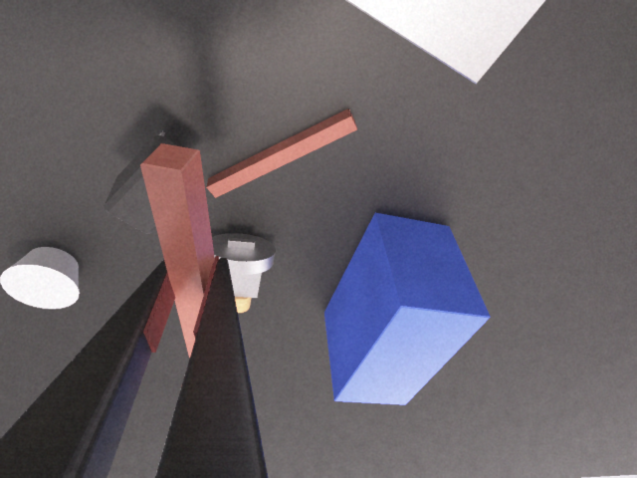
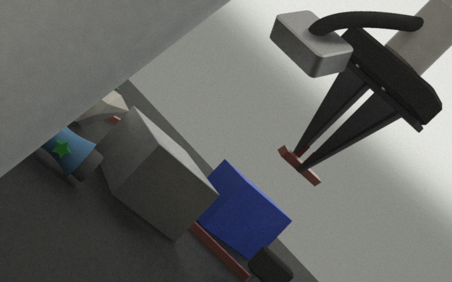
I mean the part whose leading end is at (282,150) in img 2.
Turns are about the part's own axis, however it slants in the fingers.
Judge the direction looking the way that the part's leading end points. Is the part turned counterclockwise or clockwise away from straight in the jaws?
Counterclockwise

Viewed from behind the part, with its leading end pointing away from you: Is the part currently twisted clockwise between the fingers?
No

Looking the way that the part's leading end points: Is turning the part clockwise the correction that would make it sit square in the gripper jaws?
Yes
